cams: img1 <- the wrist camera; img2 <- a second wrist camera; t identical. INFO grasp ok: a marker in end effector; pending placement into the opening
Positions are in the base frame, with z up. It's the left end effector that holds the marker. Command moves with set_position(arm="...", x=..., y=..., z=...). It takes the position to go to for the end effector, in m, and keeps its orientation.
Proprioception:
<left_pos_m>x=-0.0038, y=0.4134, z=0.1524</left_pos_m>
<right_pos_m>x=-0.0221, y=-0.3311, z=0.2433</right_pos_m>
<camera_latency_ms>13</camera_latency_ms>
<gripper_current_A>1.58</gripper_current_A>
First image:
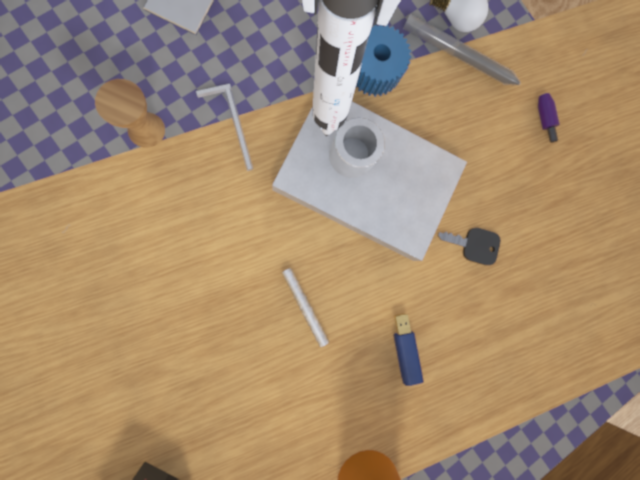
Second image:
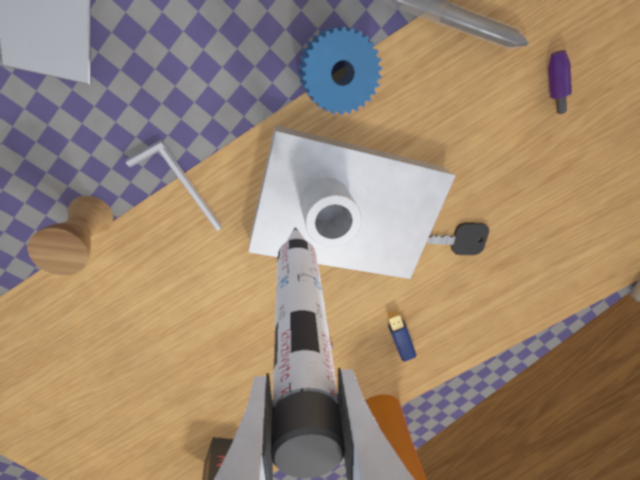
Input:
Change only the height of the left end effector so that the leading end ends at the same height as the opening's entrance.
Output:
set_position(arm="left", x=-0.0038, y=0.4134, z=0.1497)
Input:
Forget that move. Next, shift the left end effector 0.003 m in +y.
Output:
set_position(arm="left", x=-0.0038, y=0.4164, z=0.1524)
